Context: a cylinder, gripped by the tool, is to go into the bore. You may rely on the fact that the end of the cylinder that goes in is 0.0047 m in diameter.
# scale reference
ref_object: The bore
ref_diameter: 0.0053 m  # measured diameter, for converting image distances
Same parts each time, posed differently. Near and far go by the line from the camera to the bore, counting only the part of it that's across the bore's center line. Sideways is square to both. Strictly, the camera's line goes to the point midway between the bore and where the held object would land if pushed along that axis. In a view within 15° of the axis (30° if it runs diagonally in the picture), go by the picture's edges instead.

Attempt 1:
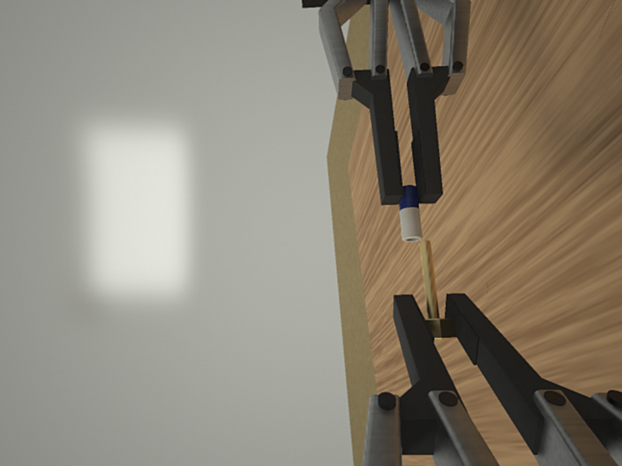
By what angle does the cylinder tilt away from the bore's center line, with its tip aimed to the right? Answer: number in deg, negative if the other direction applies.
0

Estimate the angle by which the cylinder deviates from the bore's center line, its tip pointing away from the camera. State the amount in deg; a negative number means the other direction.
0
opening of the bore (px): (412, 239)
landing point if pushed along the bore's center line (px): (424, 238)

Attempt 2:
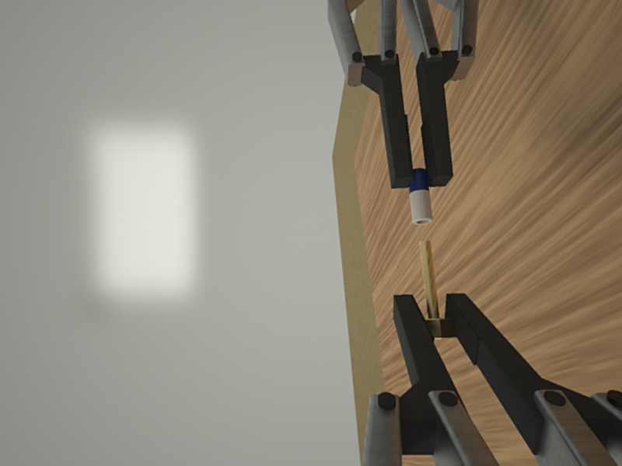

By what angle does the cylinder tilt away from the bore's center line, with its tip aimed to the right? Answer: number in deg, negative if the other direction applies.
0

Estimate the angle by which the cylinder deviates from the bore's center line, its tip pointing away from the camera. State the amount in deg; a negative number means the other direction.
0
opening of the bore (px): (422, 222)
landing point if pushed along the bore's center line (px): (422, 222)

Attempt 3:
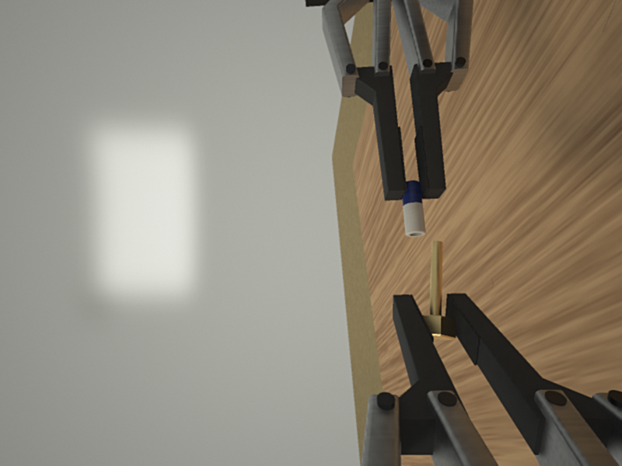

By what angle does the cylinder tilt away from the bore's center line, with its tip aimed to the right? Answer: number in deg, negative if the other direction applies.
8

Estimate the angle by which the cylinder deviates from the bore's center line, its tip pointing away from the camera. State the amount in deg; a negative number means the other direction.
7
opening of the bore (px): (415, 234)
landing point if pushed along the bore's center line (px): (436, 234)

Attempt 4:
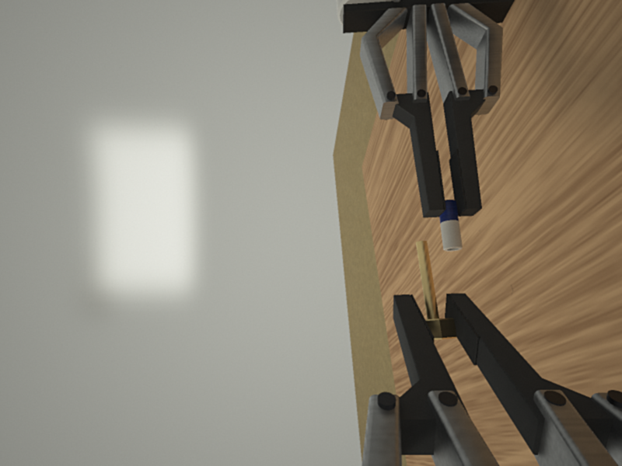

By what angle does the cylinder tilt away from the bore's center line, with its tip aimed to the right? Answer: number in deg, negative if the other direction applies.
-2
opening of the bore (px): (453, 249)
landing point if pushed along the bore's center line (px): (421, 240)

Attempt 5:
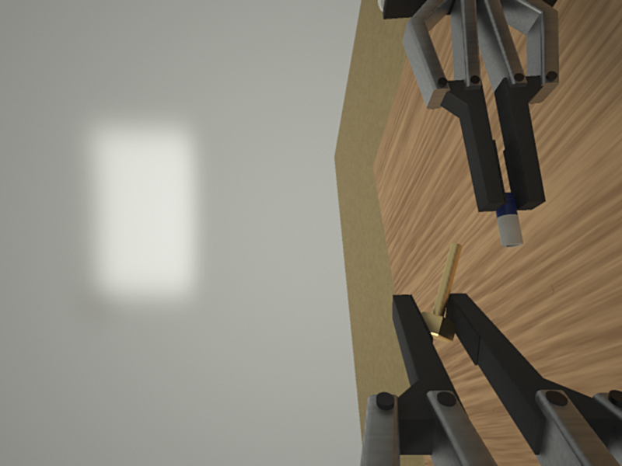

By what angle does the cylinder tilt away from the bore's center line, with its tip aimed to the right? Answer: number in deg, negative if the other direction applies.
19

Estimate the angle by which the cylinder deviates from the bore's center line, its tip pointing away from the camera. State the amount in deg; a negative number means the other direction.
11
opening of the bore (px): (512, 245)
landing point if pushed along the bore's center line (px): (456, 243)

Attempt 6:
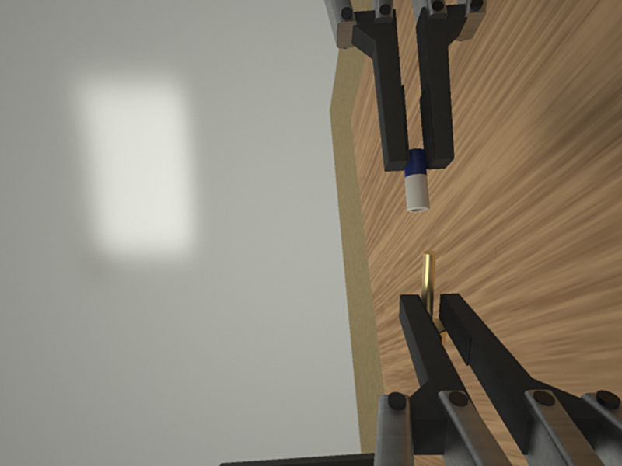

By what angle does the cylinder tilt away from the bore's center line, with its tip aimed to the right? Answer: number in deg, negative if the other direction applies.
6

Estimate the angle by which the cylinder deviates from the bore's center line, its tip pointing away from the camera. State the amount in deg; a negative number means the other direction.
-27
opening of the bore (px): (418, 210)
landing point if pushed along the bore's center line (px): (426, 209)

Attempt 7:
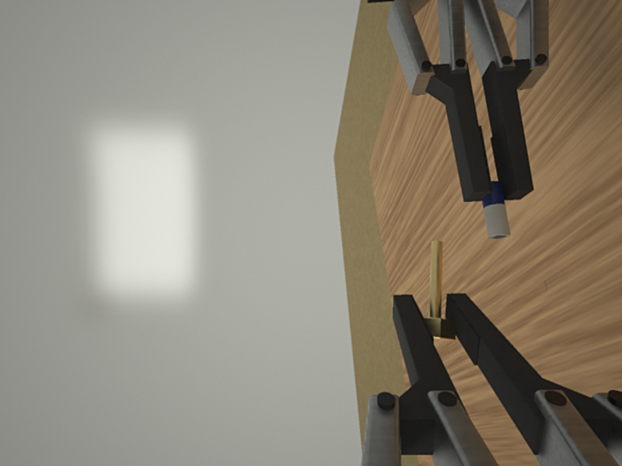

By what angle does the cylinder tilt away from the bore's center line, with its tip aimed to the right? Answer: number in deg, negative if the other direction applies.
8
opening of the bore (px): (499, 236)
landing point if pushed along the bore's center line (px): (436, 239)

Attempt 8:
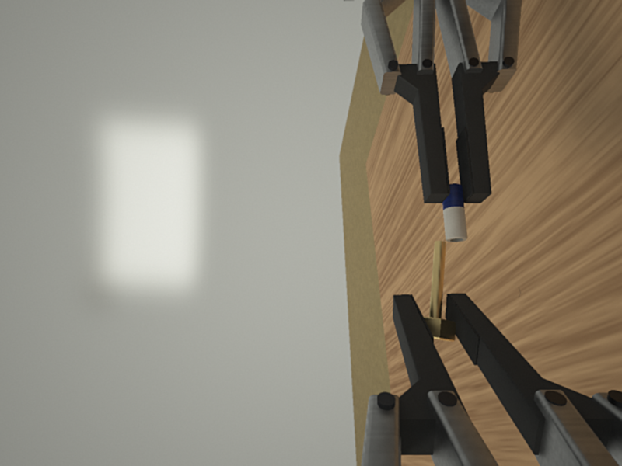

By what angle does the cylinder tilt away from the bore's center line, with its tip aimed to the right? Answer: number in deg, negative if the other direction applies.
8
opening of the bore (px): (456, 240)
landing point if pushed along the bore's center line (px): (440, 241)
